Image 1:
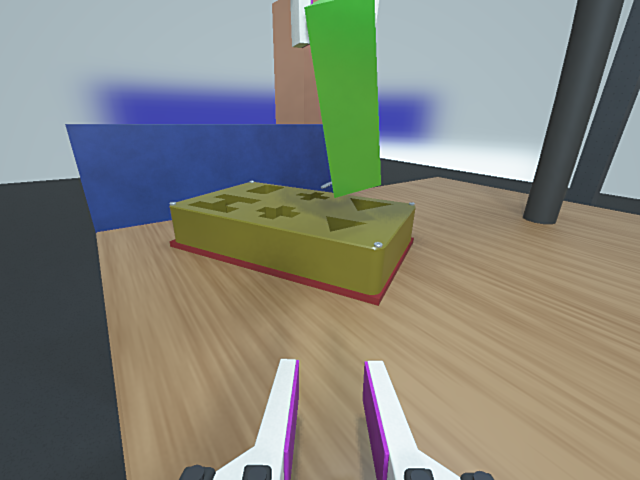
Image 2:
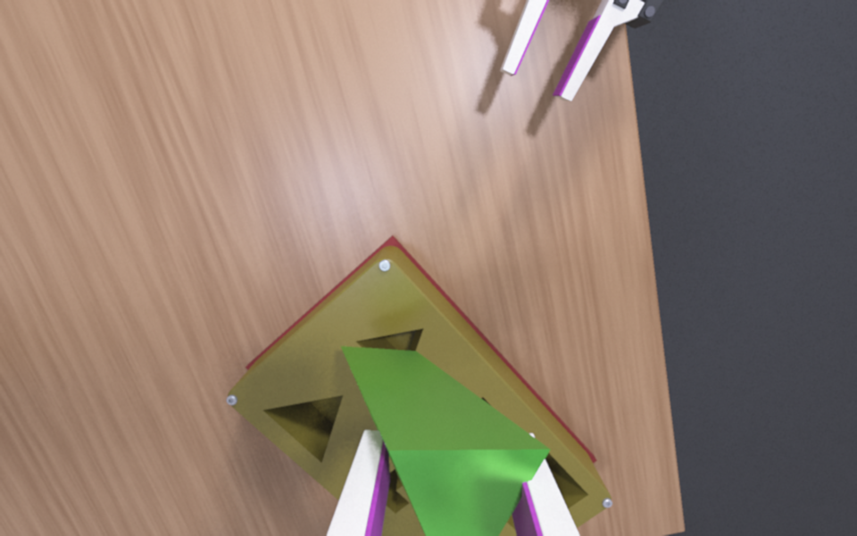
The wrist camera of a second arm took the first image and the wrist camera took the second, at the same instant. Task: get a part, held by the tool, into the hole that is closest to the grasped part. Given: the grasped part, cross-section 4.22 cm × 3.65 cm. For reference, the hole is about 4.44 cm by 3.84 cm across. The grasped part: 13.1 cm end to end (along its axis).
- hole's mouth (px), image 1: [341, 223]
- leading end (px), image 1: [353, 184]
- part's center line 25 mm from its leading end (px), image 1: [350, 158]
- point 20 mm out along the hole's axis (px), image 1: [342, 202]
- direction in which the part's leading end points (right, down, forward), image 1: [0.16, 0.73, 0.66]
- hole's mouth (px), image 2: [393, 353]
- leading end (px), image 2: [376, 371]
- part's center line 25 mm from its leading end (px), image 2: [385, 383]
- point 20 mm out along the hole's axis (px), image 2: [391, 367]
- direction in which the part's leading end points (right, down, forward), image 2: [-0.30, 0.00, 0.95]
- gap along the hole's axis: 38.1 mm
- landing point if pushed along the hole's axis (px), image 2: [384, 341]
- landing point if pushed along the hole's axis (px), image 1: [350, 225]
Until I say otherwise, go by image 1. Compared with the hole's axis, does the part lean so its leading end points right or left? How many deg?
9 degrees right
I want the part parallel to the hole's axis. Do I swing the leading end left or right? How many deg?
9 degrees left
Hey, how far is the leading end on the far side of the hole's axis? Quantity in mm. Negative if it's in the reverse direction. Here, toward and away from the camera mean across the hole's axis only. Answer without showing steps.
-4.1
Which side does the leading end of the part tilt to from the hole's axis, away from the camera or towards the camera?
away
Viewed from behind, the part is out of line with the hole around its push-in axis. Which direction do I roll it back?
Counterclockwise
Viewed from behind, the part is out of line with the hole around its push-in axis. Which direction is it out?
Clockwise
